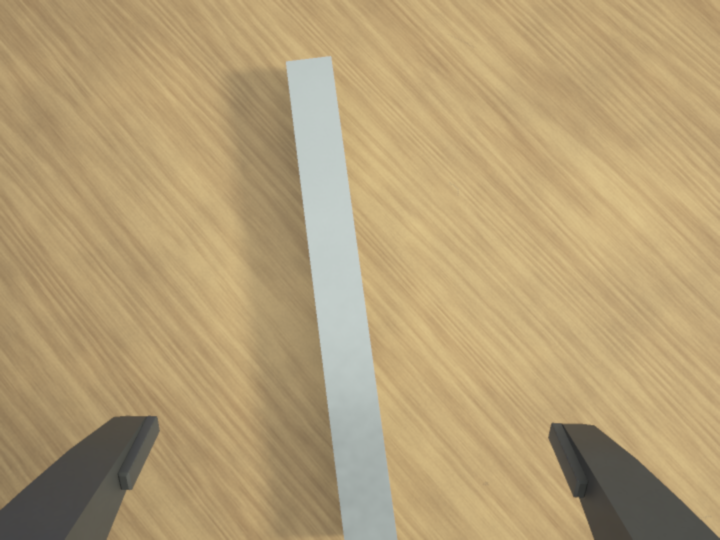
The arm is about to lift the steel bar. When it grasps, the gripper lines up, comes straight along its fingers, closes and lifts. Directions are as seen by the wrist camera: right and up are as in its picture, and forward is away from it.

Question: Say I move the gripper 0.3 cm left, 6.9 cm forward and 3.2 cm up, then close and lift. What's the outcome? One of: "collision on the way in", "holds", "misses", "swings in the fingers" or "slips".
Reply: holds

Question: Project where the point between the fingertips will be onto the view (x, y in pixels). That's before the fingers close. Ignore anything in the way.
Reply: [346, 281]

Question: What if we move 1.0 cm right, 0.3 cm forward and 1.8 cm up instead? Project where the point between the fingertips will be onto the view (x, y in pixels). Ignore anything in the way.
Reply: [397, 348]
